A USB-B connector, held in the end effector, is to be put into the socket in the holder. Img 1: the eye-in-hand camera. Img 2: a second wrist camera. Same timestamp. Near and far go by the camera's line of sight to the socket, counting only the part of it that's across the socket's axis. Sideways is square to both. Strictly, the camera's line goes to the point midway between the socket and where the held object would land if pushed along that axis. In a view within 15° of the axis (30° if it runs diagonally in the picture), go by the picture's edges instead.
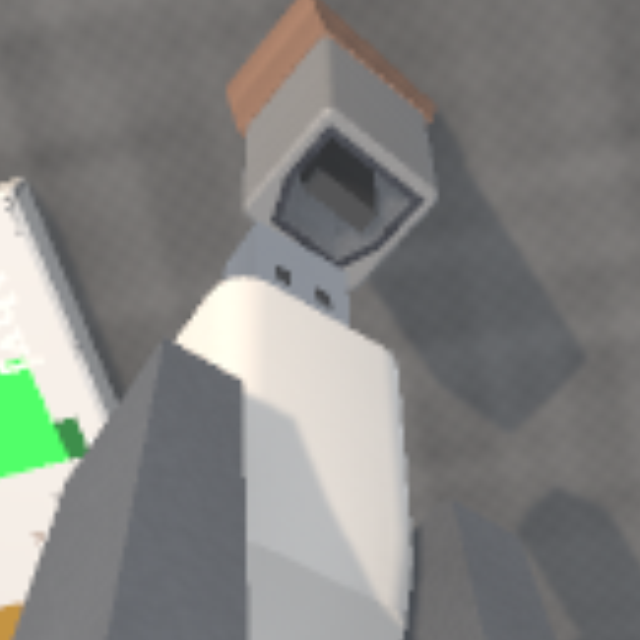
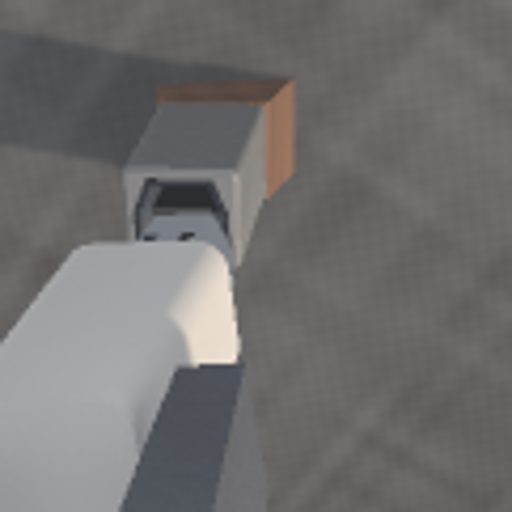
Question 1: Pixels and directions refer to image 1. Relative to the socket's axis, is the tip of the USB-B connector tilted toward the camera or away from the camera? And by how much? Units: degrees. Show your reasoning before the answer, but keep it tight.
Tip at (276, 280)
30 mm back along its center line: (272, 544)
If it were straight, that would be at (271, 505)
The difference has a component of 41.1 px away from the camera
At about 13.32 px/mm, that's 41.1 / 13.32 = 3.1 mm
Its rear end leans asin(3.1 / 30) = 6° that way, so its tip points toward the camera
Final answer: Toward, 6°
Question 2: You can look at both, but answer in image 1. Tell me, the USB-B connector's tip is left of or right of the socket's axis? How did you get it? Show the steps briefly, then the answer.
Tip at (276, 280), socket at (340, 205)
Gap along the axis ≈ 12.5 mm
Pushed straight in, it lands at (277, 210)
Its miss has a component of 62.6 px left
Scale that way ≈ 12.19 px/mm
Offset = 62.6 / 12.19 = 5.1 mm
Final answer: Left
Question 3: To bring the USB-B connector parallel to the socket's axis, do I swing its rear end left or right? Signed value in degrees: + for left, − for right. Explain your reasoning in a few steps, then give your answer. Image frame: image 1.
Tip at (276, 280)
30 mm back along its center line: (272, 544)
If it were straight, that would be at (271, 505)
The difference has a component of 0.6 px left
At about 16.3 px/mm, that's 0.6 / 16.3 = 0.0 mm
Its rear end leans asin(0.0 / 30) = 0° that way
Final answer: 0
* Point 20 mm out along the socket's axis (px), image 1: (346, 321)
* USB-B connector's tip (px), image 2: (189, 249)
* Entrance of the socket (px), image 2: (181, 220)
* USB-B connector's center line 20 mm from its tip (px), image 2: (126, 349)
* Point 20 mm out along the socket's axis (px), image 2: (137, 322)
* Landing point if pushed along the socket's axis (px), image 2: (214, 190)
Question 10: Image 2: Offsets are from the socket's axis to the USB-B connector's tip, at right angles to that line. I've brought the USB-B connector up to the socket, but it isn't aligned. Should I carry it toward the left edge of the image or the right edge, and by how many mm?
The left edge, 1.9 mm
